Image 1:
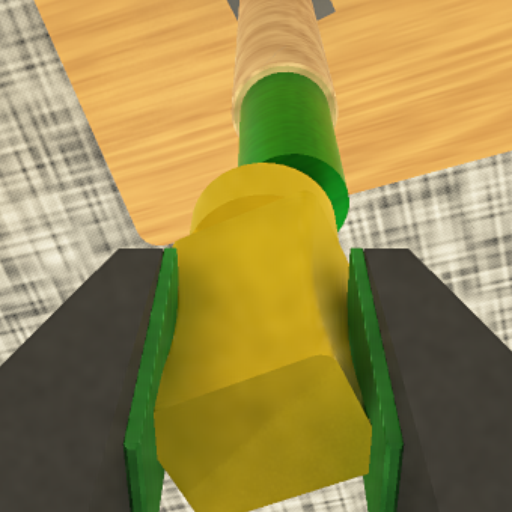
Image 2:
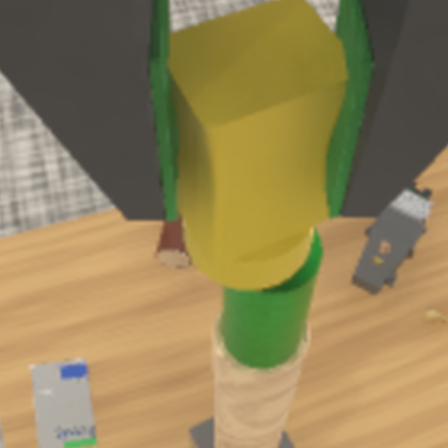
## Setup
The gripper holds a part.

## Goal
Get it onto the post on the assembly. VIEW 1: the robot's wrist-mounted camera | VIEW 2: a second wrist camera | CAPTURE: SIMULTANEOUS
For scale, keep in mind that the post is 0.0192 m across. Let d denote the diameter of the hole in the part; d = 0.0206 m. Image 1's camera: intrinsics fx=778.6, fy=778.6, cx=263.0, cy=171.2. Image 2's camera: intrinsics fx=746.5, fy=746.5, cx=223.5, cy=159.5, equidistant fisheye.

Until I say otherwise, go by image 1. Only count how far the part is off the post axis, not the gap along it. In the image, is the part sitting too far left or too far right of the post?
Left

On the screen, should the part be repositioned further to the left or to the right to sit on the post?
It should be repositioned further to the right.

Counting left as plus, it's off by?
5.0 mm
